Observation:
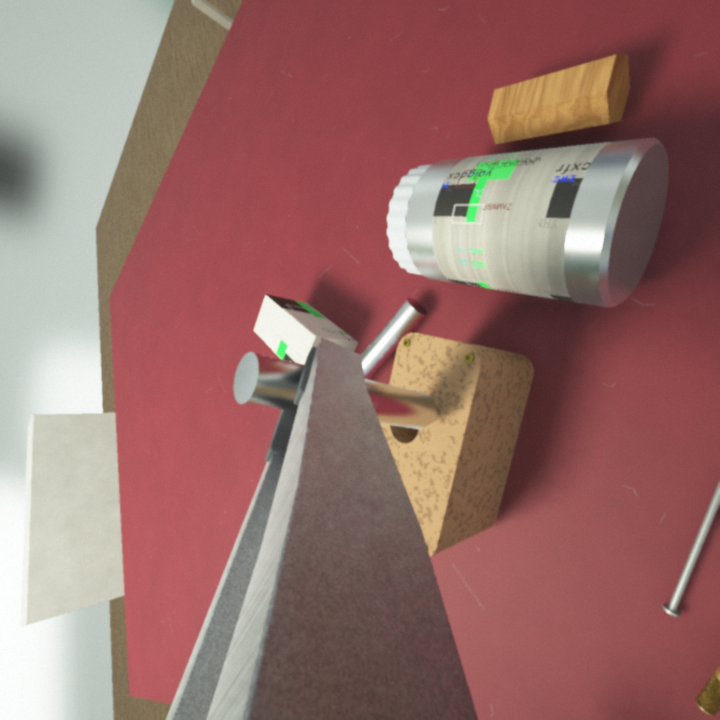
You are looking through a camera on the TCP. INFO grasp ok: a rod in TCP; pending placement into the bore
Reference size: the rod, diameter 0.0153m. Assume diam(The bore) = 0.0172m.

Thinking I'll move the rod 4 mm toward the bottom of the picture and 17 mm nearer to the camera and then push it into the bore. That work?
Not yet. That move goes the wrong way. Tilt the rod's rear end 8° toward the bottom of the picture and 2° nearer to the camera, pivoting on its tip. Move the rod 4 mm toward the bottom of the picture and 17 mm further from the camera. Then push it straight in.
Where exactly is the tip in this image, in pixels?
(433, 413)
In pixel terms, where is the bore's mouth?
(403, 424)
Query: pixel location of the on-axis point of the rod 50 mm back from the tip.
(345, 396)
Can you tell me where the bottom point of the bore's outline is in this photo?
(405, 443)
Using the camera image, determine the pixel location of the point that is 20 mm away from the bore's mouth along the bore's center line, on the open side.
(374, 426)
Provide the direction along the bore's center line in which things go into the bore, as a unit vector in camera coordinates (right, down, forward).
[0.71, 0.07, 0.70]
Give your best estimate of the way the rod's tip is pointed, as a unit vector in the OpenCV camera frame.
[0.74, 0.20, 0.64]
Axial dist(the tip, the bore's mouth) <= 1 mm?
Yes
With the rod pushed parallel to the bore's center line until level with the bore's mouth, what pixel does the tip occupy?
(433, 413)
